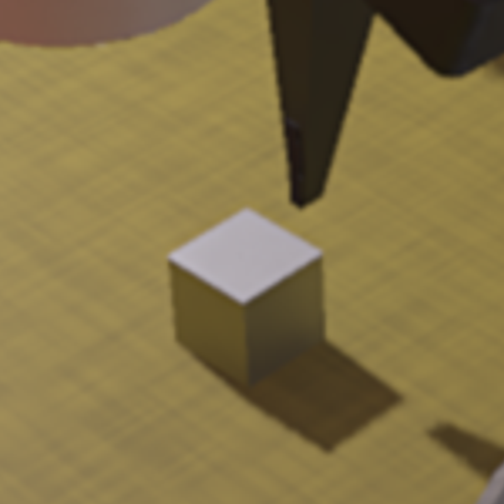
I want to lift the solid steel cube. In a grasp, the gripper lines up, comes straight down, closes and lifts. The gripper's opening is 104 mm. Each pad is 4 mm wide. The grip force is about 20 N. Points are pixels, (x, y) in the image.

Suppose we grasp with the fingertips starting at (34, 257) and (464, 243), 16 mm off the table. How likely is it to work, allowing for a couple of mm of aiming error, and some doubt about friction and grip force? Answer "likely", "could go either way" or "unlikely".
unlikely
